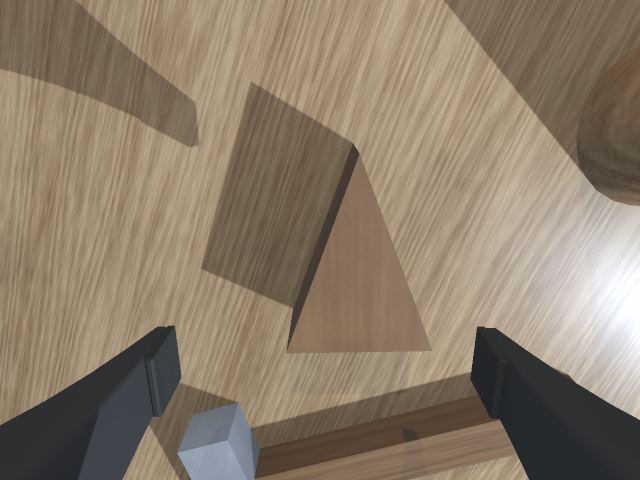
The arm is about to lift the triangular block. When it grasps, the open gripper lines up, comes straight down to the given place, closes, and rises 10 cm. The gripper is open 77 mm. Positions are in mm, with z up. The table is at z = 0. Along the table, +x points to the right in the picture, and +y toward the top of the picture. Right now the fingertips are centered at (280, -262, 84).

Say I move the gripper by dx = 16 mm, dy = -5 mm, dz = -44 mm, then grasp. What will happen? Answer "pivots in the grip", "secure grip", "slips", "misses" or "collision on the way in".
misses
